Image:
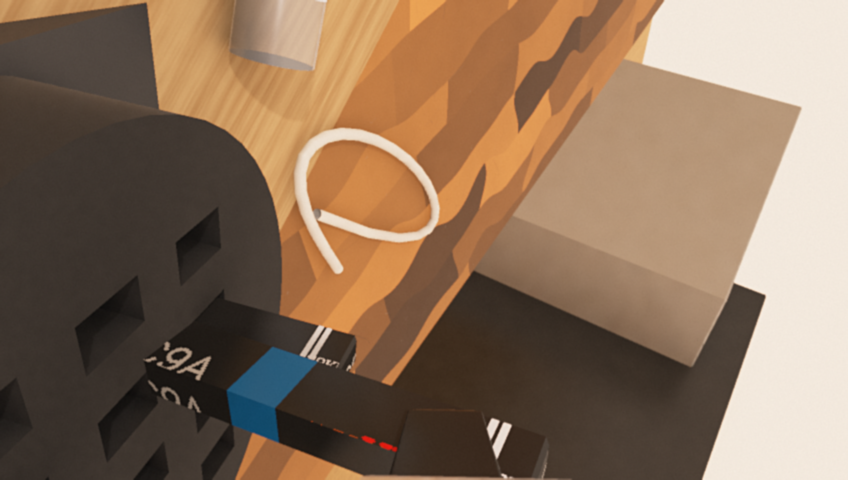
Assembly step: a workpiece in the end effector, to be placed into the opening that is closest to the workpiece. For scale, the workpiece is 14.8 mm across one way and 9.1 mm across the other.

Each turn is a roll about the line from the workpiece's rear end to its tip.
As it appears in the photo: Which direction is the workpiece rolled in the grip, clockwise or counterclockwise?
Clockwise

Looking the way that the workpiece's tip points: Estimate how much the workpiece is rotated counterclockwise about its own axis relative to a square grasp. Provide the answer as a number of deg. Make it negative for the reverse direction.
-3

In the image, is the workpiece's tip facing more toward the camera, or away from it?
Away
